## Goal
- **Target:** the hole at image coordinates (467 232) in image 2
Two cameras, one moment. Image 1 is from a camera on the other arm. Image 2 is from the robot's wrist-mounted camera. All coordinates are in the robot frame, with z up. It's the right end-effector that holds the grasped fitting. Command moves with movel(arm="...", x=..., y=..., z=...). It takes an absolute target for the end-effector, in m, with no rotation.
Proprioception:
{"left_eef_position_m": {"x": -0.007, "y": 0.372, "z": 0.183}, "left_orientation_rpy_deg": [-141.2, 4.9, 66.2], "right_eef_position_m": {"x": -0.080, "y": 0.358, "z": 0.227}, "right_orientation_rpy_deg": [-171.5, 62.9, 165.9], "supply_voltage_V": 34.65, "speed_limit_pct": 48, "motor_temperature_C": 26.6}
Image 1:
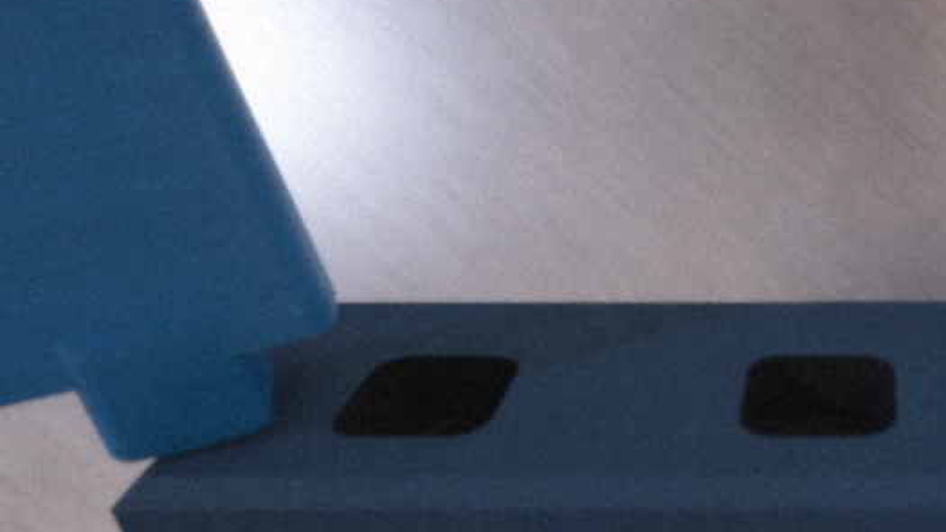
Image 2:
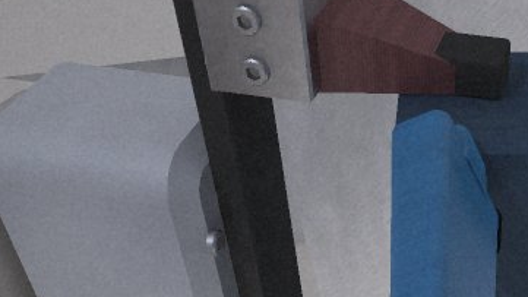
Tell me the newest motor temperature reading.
26.6 C
